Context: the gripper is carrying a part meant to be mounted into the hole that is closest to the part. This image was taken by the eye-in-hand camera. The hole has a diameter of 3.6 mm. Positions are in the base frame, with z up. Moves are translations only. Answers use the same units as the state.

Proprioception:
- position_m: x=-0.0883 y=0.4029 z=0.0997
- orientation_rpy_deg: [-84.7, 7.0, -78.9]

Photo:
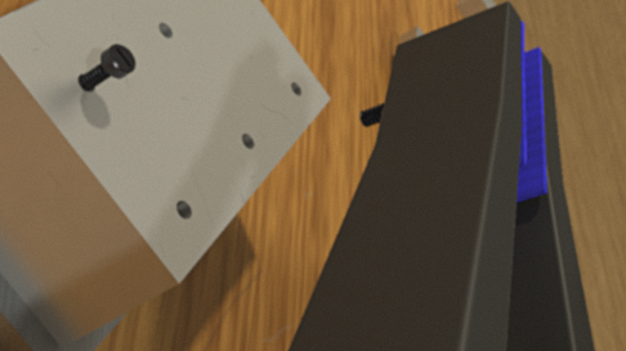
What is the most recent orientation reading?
[-84.7, 7.0, -78.9]
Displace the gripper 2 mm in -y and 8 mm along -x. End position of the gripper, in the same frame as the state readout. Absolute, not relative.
x=-0.0963 y=0.4009 z=0.0997
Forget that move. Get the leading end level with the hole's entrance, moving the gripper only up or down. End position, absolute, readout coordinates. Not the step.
x=-0.0883 y=0.4029 z=0.0595
